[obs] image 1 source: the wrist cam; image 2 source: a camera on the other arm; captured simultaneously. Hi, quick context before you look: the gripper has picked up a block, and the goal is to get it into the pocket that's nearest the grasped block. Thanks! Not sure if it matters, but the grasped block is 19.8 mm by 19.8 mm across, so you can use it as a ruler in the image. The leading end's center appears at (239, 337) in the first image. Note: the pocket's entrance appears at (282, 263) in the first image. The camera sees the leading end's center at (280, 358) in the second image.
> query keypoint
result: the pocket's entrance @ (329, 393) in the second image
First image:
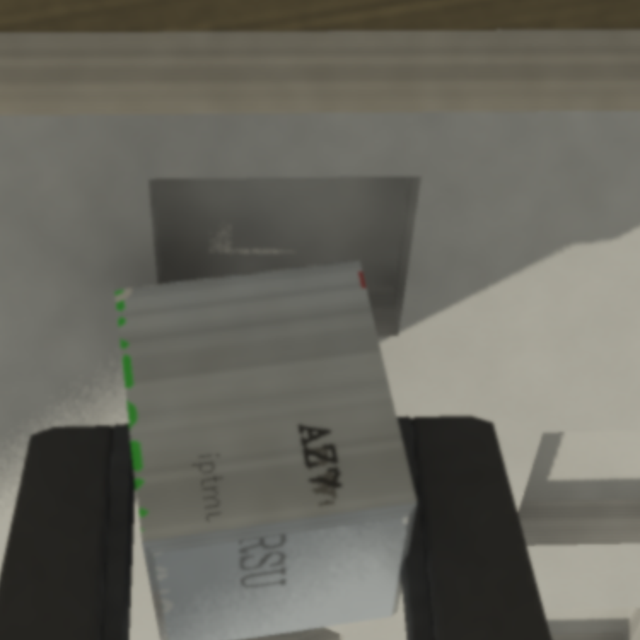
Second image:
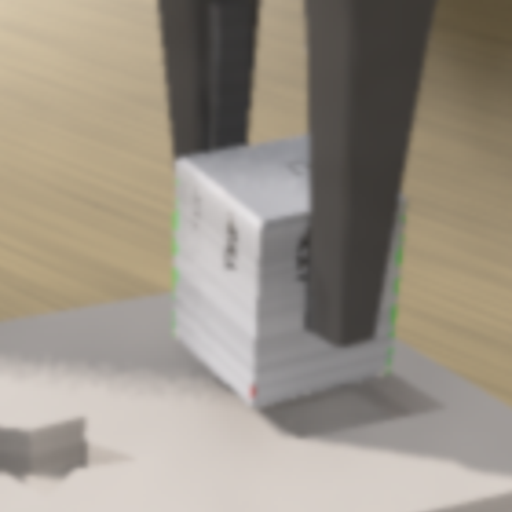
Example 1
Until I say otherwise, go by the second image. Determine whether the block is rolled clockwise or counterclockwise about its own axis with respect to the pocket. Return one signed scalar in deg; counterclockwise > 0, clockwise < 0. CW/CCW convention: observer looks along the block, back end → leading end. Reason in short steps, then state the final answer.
Across its leading end, its midline runs from (216, 373) to (343, 343)
Matched to the pocket, that would run from (215, 373) to (343, 343)
So it's rolled about 1° counterclockwise
Answer: 1
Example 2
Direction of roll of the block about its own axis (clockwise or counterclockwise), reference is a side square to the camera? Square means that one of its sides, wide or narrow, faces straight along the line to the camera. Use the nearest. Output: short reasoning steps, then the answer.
Across its leading end, its midline runs from (216, 373) to (343, 343)
Square to the camera, that would run from (206, 353) to (354, 362)
So it's rolled about 32° counterclockwise
Answer: Counterclockwise
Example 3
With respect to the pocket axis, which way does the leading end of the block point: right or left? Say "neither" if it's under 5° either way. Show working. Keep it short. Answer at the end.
Leading end at (280, 358)
20 mm back along its center line: (289, 202)
If it were straight, that would be at (283, 193)
The difference has a component of 5.8 px right
At about 8.49 px/mm, that's 5.8 / 8.49 = 0.7 mm
Its back end leans asin(0.7 / 20) = 2° that way, so its leading end points left
Answer: neither
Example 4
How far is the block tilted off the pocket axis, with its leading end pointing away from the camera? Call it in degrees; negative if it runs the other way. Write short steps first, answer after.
If it were straight, the block would be seen about 69° from end-on
It's seen about 62° from end-on
Its back end leans 69 - 62 = 7° closer to the camera, so its leading end points farther from the camera
Answer: 7
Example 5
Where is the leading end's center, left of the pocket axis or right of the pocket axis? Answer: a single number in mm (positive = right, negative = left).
-6.2
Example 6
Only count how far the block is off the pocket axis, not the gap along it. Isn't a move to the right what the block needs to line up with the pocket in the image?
Yes
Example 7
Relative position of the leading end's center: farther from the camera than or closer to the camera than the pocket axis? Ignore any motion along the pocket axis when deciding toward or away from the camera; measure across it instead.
Farther
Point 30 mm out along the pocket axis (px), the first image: (295, 588)
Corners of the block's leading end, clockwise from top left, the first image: (123, 288), (349, 260), (341, 380), (141, 407)
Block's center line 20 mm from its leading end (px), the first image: (275, 549)
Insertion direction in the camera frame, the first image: [-0.03, -0.80, 0.61]
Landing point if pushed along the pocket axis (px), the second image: (280, 389)
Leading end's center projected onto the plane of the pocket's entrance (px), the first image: (239, 300)
